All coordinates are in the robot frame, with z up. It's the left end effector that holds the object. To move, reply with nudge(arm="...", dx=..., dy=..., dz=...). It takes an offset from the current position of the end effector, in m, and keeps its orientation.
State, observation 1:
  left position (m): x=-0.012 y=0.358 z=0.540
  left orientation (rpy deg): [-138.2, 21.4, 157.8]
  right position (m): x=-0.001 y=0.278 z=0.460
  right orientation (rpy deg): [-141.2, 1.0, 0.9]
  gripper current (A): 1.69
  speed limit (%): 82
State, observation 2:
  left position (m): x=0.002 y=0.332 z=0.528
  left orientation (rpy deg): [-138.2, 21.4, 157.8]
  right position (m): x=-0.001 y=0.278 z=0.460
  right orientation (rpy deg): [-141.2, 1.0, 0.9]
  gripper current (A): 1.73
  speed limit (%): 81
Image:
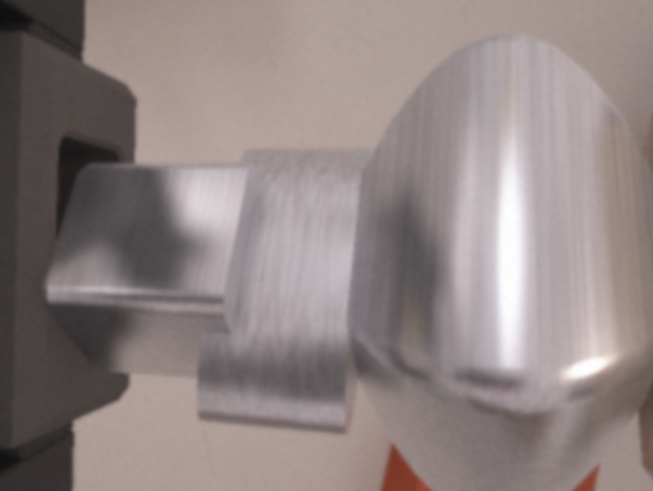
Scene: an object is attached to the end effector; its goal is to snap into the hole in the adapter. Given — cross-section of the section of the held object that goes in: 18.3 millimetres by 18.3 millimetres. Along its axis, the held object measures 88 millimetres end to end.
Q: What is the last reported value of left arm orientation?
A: [-138.2, 21.4, 157.8]
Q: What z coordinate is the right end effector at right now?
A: 0.460 m
